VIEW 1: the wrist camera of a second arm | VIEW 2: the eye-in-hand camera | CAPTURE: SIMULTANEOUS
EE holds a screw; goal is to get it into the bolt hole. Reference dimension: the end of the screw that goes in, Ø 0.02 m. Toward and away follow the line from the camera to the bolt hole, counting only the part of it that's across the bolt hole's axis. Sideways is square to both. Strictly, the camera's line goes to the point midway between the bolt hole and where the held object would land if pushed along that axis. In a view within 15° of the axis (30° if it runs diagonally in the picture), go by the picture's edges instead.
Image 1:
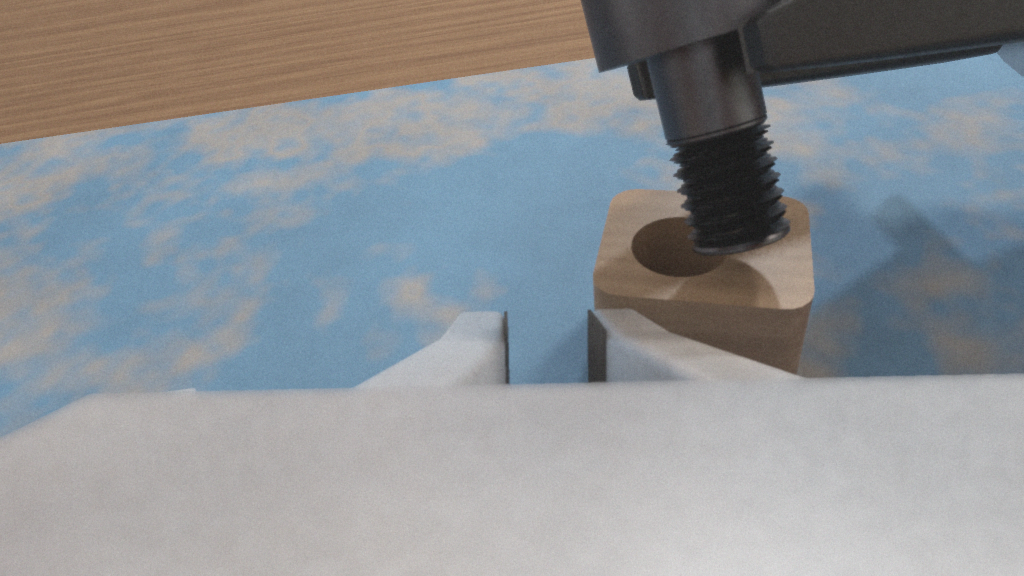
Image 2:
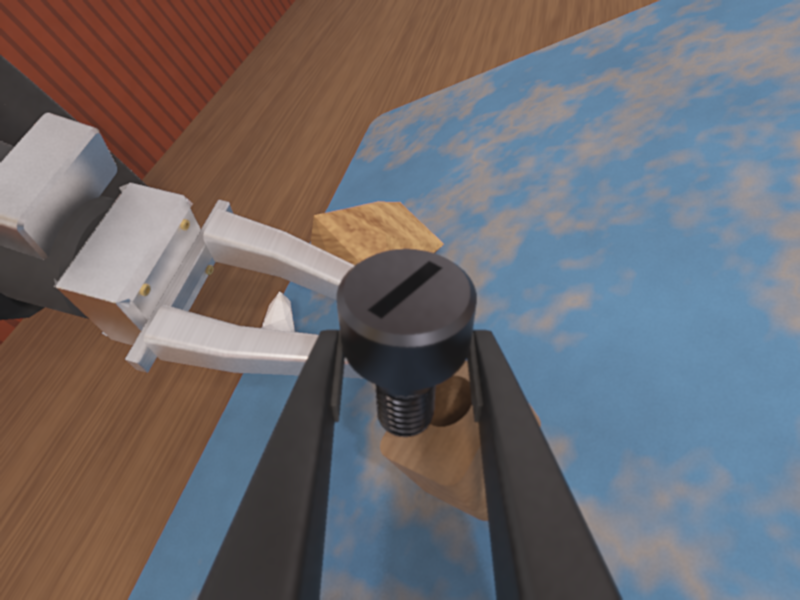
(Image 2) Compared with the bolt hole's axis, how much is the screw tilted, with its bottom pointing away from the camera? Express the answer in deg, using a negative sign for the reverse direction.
17
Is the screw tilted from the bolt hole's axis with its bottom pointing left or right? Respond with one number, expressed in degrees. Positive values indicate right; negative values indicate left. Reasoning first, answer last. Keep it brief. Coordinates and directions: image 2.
Bottom at x=405, y=413
50 mm back along its center line: x=406, y=312
If it were straight, that would be at x=320, y=327
The difference has a component of 73.1 px right
At about 3.52 px/mm, that's 73.1 / 3.52 = 20.8 mm
Its back end leans asin(20.8 / 50) = 25° that way, so its bottom points left
Final answer: -25
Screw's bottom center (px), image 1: x=740, y=241
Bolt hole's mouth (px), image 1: x=679, y=245
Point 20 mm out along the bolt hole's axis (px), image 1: x=683, y=167
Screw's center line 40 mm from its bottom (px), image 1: x=696, y=39
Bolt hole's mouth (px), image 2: x=447, y=400
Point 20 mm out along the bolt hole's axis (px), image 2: x=420, y=369
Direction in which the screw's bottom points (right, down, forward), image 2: [0.00, 0.72, 0.69]
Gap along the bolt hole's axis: 7.7 mm
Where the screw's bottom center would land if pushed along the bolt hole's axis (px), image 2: x=415, y=424
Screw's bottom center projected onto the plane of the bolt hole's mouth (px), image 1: x=737, y=270
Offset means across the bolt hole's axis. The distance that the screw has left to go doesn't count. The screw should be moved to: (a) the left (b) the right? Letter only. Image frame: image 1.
a
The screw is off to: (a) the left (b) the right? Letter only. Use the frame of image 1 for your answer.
b
